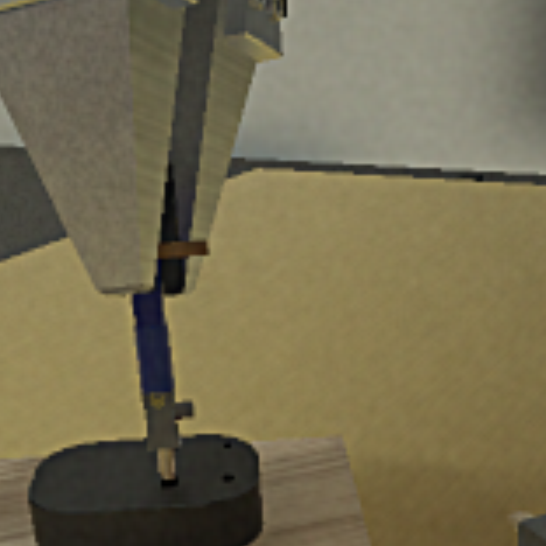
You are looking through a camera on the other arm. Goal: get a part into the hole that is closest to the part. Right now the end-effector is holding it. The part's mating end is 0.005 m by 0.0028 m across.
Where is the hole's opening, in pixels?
(169, 482)

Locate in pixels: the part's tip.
(168, 478)

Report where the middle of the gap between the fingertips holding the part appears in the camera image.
(147, 295)

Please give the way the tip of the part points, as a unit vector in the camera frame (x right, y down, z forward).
[0.08, 0.97, 0.21]

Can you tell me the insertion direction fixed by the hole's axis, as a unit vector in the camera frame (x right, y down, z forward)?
[0.04, 0.88, 0.47]

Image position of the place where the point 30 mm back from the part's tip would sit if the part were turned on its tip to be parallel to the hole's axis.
(151, 332)

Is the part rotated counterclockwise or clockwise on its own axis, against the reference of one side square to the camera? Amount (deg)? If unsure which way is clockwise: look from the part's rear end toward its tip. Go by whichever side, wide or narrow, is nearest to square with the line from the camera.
Hard to tell from this view: somewhere between 16 degrees clockwise and 48 degrees counterclockwise. A closer look or another angle would help.

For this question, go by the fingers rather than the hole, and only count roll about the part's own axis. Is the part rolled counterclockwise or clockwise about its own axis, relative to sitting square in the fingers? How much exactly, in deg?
Unclear from this view: somewhere between 8 degrees counterclockwise and 72 degrees counterclockwise. A closer look or another angle would help.

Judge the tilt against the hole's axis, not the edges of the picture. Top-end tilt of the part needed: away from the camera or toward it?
The top end needs tilting 16° toward the camera.

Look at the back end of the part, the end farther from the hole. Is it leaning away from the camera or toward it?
Away

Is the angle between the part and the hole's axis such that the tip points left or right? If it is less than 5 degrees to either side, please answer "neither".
neither

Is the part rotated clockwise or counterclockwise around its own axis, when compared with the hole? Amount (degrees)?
Can't tell exactly from this view: probably between 33 degrees clockwise and 31 degrees counterclockwise. I'd look again from closer, or from another side.

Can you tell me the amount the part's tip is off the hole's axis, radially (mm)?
0 mm
